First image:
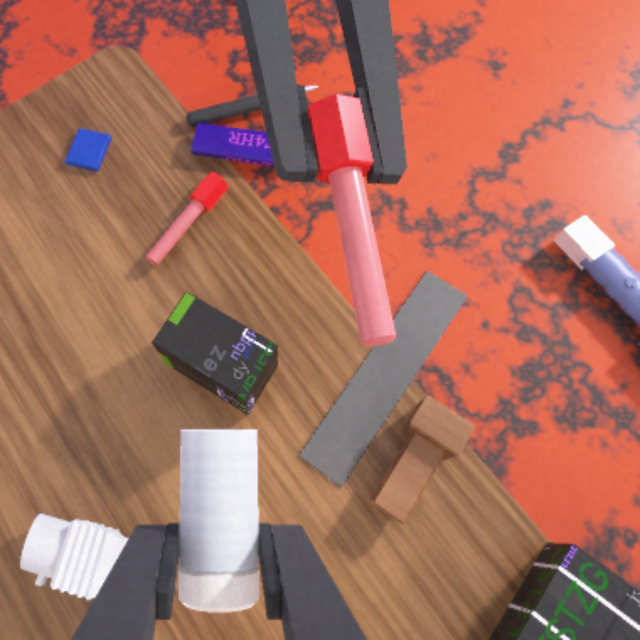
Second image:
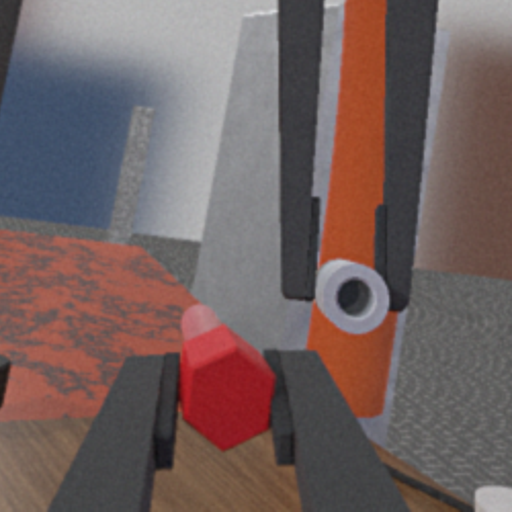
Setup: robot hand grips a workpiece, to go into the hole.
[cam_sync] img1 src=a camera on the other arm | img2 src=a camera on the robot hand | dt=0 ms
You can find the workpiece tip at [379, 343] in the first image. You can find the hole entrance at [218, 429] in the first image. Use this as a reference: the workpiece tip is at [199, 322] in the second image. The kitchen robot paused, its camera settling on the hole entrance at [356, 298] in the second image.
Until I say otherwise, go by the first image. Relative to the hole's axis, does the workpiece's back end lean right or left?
left

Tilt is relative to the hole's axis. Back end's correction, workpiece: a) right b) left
a

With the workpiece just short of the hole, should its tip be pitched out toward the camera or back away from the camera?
Back away from the camera

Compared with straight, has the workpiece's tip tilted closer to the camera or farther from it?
Closer to the camera.

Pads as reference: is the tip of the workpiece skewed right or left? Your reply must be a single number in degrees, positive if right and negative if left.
5

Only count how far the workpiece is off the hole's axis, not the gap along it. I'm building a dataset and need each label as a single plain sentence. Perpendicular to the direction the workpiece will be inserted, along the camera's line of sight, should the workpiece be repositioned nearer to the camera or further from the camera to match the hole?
It should be repositioned nearer to the camera.

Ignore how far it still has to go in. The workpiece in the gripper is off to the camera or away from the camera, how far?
Away from the camera, 11.6 mm.

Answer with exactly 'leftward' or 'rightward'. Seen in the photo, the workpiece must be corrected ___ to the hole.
leftward
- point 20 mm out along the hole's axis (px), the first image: [218, 330]
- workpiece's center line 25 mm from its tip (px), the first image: [357, 235]
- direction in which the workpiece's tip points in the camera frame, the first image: [0.13, 0.95, -0.30]
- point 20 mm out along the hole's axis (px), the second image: [369, 306]
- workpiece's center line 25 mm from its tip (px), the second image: [209, 348]
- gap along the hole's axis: 18.1 mm
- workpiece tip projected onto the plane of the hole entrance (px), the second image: [202, 314]
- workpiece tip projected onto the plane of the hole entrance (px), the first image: [384, 429]

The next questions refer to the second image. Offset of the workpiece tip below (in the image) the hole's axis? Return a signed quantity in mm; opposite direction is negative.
3.5

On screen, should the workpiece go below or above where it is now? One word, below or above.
above
